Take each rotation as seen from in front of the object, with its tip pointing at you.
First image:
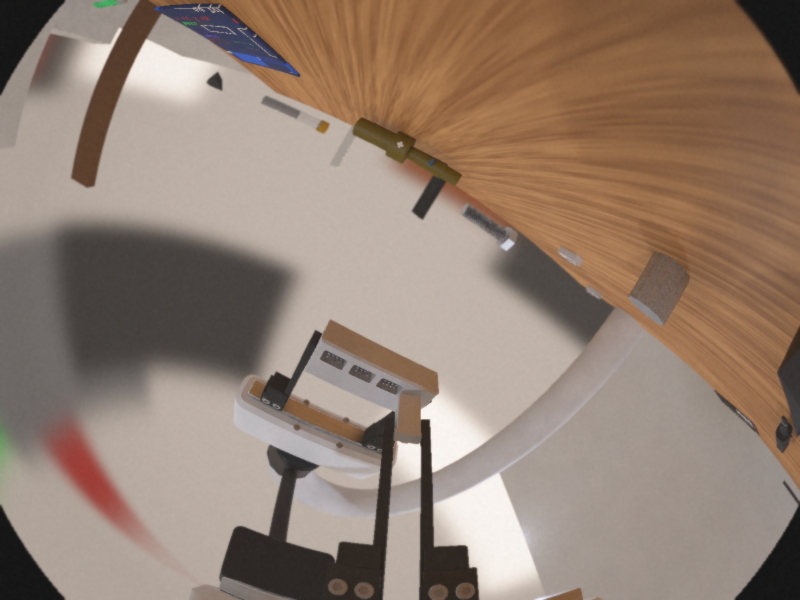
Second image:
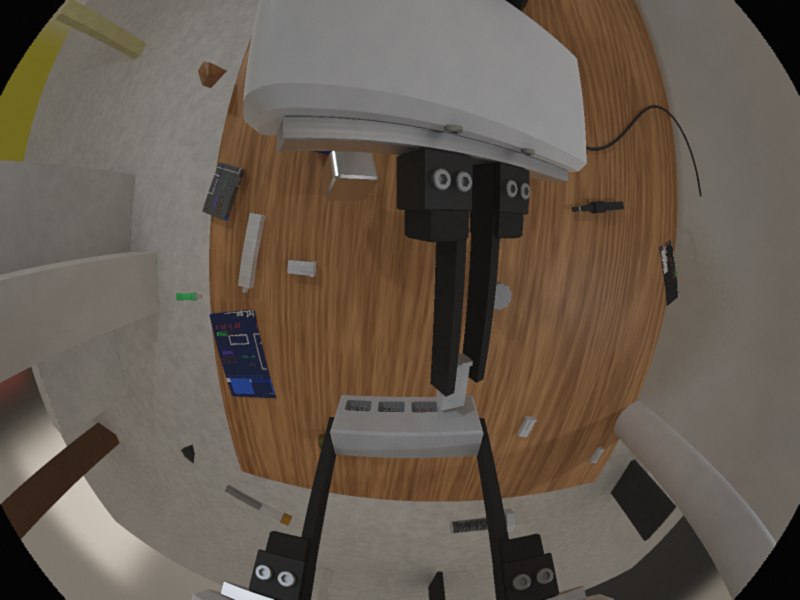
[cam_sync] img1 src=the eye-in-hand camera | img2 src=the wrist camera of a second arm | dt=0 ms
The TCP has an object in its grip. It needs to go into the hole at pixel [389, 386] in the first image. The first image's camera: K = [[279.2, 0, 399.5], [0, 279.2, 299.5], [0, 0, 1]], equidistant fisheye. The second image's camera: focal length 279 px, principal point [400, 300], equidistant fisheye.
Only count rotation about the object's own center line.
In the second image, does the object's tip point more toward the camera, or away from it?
Away
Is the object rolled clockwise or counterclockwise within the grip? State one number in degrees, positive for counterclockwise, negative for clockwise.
16
